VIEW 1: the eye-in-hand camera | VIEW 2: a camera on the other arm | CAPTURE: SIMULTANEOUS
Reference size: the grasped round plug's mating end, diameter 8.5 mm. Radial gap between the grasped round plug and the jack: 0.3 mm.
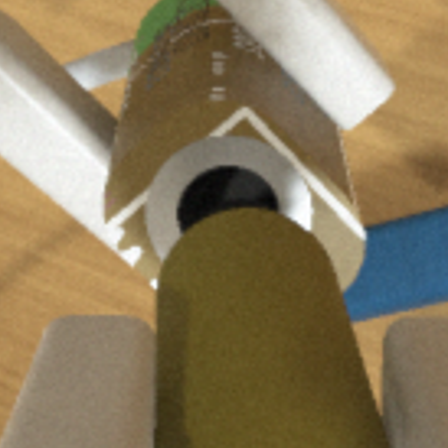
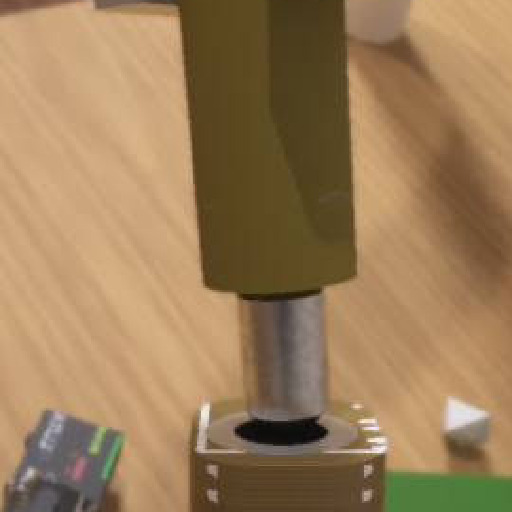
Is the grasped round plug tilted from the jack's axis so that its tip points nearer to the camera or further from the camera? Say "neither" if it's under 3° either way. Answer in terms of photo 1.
further

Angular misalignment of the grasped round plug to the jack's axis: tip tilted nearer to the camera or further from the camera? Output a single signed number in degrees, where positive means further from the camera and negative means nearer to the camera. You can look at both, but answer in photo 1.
4.4

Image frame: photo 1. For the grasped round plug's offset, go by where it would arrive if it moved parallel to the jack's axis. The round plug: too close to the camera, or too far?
Too far

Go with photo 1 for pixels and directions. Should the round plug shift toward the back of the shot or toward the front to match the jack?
Toward the front

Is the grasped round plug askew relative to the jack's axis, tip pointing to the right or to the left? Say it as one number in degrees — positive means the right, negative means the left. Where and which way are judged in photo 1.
-2.0

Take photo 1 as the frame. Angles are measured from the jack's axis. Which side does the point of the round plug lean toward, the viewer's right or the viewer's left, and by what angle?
The viewer's left, 2.0°
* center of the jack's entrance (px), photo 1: [228, 213]
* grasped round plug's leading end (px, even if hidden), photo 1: [239, 241]
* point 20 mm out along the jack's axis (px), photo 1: [229, 311]
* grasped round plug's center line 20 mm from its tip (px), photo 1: [251, 323]
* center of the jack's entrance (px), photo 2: [281, 431]
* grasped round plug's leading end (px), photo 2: [288, 419]
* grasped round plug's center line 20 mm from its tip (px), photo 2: [275, 214]
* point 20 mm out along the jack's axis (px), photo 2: [283, 220]
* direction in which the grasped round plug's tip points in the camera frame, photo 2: [0.08, 0.96, 0.26]
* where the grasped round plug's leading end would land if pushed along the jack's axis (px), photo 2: [288, 424]
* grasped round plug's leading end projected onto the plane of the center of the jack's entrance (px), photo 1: [239, 238]
